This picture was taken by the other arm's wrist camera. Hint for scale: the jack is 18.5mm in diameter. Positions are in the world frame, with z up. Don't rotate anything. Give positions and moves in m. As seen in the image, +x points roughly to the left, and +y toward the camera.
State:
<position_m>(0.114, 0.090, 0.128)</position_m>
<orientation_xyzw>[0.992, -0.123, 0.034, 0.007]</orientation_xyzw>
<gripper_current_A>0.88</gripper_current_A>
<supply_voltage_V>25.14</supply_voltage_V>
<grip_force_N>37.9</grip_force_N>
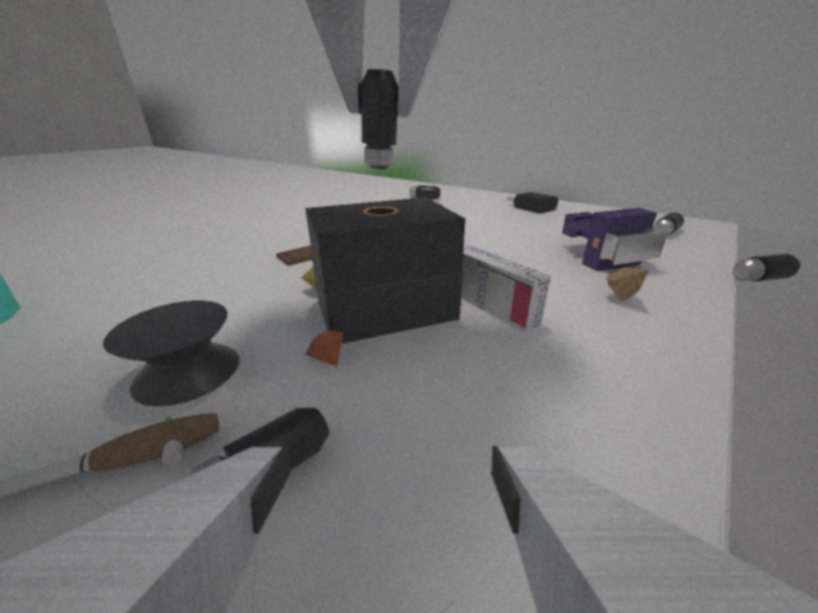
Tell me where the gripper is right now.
(0.114, 0.090, 0.128)
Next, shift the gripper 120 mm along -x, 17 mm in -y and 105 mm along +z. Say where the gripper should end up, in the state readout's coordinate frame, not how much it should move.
(-0.006, 0.073, 0.233)
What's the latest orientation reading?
[0.992, -0.123, 0.034, 0.007]
